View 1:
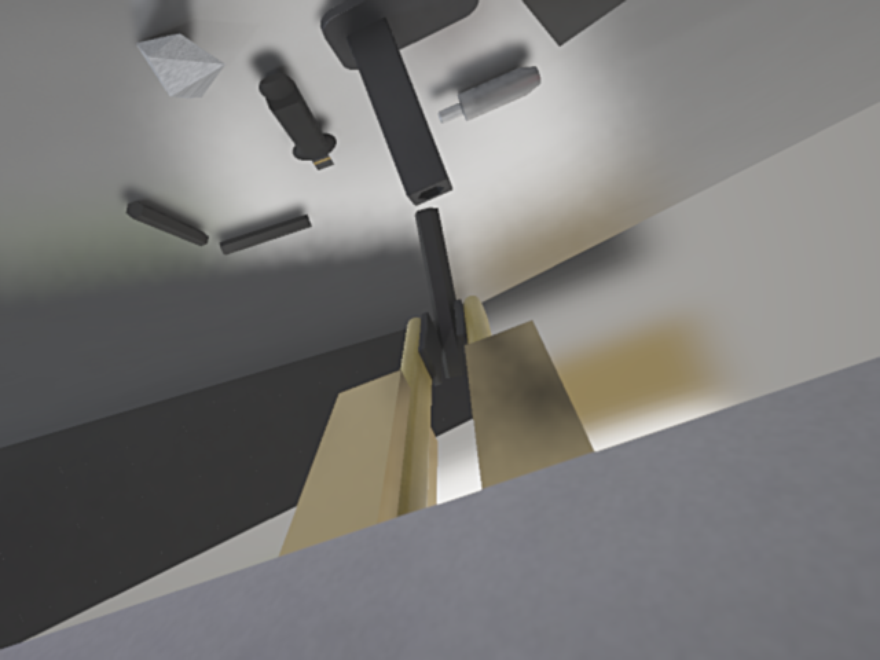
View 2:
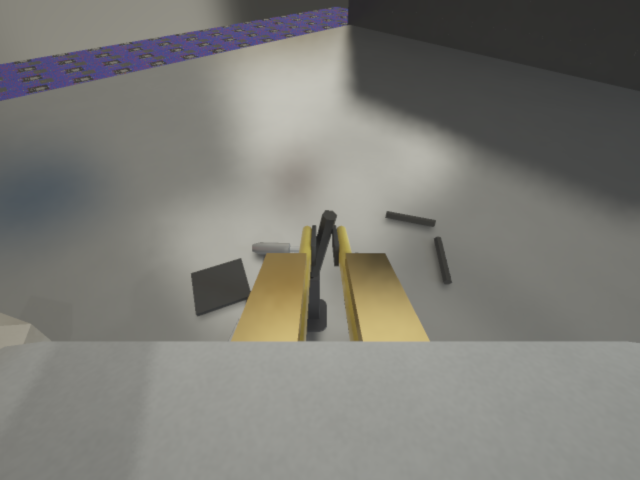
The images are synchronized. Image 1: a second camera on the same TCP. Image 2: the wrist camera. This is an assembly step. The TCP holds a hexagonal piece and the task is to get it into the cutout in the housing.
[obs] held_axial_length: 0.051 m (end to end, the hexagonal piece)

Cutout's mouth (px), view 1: [431, 193]
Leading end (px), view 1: [426, 211]
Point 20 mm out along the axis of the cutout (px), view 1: [453, 251]
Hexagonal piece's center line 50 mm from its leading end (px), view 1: [457, 371]
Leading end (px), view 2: [313, 272]
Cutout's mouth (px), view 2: [309, 273]
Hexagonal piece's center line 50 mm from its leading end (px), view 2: [329, 216]
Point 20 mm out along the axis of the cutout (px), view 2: [308, 254]
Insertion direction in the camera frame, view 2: [0.00, 0.67, 0.75]
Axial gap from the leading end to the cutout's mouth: 5.9 mm
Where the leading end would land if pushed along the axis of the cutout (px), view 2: [313, 277]
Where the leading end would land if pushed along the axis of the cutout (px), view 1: [419, 193]
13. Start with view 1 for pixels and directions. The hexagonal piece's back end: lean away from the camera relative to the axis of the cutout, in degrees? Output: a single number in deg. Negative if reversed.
1
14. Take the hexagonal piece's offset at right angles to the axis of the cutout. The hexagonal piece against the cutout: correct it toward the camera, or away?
away
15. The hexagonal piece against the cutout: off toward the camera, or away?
toward the camera
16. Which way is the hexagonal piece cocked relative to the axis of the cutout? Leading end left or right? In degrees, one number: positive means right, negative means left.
10
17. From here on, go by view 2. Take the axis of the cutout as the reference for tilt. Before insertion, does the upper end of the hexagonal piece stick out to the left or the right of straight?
right
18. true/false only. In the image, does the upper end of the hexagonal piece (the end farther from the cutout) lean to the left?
false
